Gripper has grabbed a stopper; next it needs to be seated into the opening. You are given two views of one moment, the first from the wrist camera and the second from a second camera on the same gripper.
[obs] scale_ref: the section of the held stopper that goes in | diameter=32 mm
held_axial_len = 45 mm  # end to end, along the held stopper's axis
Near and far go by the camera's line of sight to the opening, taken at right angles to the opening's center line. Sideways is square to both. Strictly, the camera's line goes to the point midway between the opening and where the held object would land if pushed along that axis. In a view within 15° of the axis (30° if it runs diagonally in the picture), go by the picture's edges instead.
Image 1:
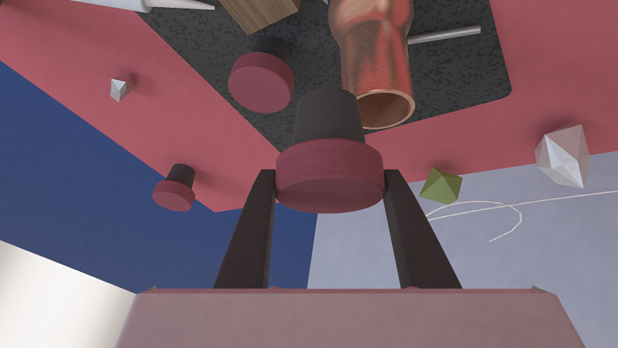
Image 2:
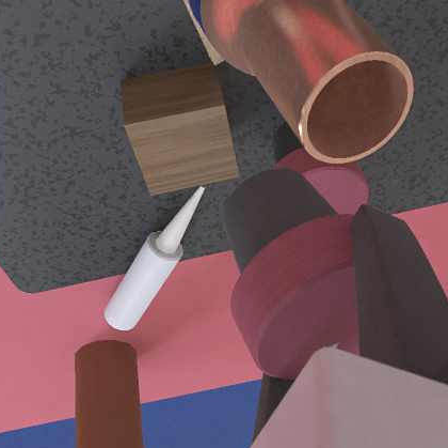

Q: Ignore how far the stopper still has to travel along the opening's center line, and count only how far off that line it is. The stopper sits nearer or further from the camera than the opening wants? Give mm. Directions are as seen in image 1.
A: Nearer, 27 mm.
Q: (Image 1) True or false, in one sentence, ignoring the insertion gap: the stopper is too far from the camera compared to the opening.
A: False, it is not too far from the camera.
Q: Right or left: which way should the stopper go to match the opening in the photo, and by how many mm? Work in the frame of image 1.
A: Right, 24 mm
